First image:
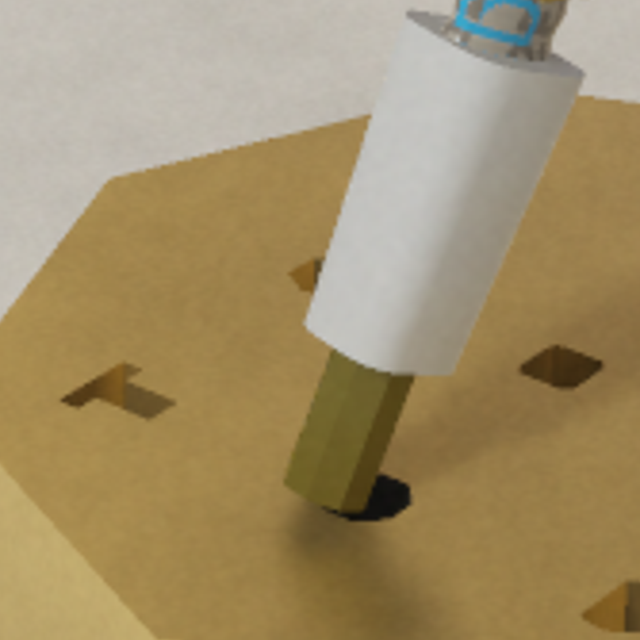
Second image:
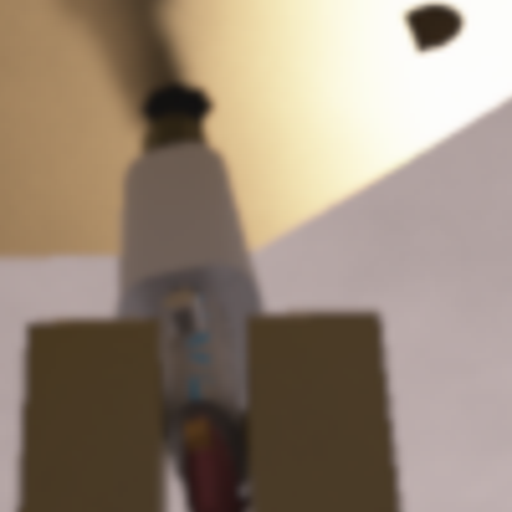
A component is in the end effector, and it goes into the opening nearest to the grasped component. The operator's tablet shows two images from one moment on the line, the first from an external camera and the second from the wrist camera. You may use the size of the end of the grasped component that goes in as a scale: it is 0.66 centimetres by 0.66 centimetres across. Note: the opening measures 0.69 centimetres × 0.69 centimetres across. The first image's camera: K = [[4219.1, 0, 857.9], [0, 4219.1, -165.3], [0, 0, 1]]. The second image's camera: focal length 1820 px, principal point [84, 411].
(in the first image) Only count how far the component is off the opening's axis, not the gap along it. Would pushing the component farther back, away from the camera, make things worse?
No

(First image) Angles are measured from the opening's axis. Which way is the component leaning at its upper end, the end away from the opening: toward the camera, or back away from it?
Back away from it

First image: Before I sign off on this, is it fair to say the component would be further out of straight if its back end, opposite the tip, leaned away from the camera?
Yes

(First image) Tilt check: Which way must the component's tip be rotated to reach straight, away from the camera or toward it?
The tip must be rotated 13.5° away from the camera.

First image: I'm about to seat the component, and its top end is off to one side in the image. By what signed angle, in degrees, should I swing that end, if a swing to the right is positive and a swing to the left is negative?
-20.0°

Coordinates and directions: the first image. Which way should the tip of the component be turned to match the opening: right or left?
Right

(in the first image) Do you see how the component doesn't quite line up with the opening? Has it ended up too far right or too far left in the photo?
It's ended up too far left.
